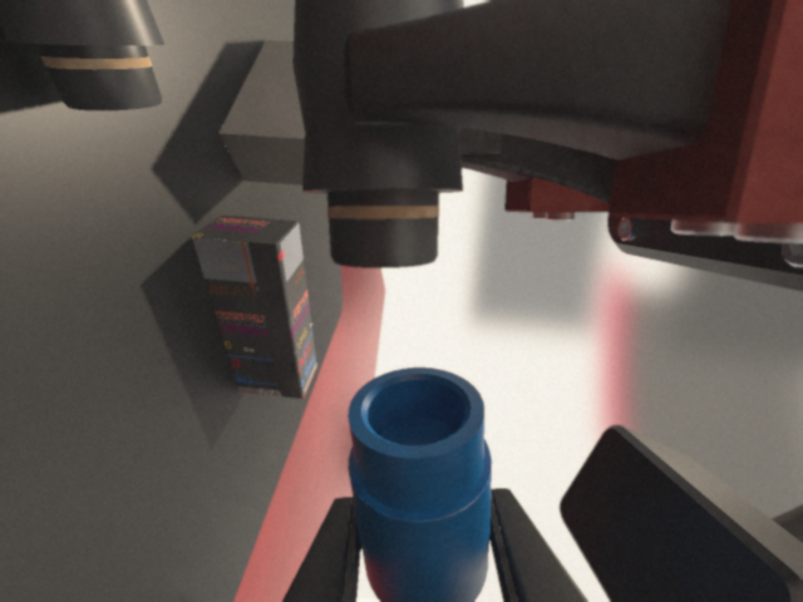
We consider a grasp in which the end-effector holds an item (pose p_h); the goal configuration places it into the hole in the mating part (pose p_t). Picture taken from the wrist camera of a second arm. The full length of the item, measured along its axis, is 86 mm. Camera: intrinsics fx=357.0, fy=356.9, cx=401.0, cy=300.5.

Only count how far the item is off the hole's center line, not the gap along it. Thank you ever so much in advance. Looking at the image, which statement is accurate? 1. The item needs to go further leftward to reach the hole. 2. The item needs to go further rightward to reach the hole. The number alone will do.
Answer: 2
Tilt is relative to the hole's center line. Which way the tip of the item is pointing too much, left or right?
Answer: It points too much to the left.
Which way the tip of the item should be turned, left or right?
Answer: It should be turned to the right.
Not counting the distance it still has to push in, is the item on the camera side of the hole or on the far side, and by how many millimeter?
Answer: On the far side, 4.6 mm.
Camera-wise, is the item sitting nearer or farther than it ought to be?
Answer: farther
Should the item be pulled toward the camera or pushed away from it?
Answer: pulled
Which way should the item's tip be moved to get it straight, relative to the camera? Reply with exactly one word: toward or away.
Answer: away
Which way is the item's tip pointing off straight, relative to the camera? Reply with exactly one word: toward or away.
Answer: toward
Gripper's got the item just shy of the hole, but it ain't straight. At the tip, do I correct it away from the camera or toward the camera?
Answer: Away
